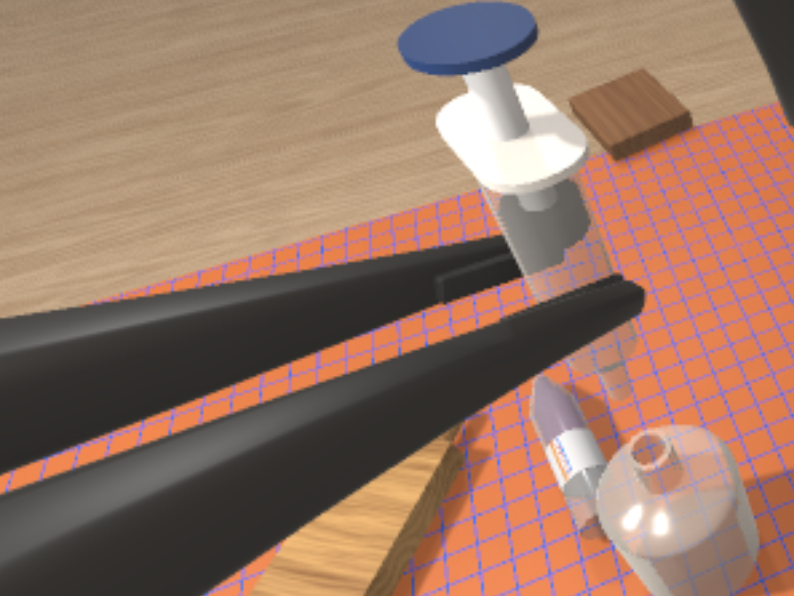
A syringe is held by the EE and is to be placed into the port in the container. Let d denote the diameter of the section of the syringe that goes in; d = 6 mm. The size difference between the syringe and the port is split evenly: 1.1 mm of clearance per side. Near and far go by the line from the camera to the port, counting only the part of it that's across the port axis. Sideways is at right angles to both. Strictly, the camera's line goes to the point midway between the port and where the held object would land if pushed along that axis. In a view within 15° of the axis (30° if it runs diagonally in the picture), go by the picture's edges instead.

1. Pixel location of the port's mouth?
[648, 449]
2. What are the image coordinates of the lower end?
[620, 391]
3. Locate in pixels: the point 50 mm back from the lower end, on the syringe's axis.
[545, 214]
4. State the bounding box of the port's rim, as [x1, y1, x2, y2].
[631, 434, 665, 464]
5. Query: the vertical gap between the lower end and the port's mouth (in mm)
26 mm
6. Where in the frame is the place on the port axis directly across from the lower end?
[619, 391]
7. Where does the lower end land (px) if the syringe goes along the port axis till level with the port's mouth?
[650, 448]
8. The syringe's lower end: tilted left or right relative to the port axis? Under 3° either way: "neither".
neither
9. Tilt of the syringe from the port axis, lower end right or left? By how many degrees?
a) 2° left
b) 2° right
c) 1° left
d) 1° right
a
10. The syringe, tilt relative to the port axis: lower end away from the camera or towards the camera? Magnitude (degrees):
towards, 1°
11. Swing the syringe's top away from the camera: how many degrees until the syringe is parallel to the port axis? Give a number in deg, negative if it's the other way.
-1
